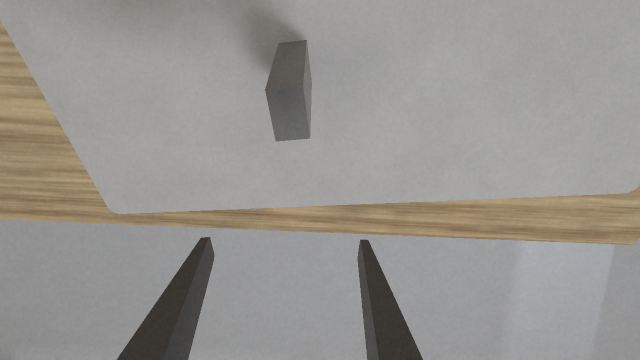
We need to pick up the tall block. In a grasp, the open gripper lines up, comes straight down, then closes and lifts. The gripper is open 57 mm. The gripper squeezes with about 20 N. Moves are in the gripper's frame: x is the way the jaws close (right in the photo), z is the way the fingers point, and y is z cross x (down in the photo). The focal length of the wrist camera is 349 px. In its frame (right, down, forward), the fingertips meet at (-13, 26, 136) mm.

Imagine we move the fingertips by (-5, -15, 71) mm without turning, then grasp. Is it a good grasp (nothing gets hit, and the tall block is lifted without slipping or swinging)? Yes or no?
No

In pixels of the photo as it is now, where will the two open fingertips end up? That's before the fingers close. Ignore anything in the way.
(230, 122) and (339, 124)

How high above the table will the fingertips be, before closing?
84 mm

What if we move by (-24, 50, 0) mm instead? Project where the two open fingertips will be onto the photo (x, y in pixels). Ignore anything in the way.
(178, 315) and (298, 316)

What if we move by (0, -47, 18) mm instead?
(202, 115) and (366, 118)
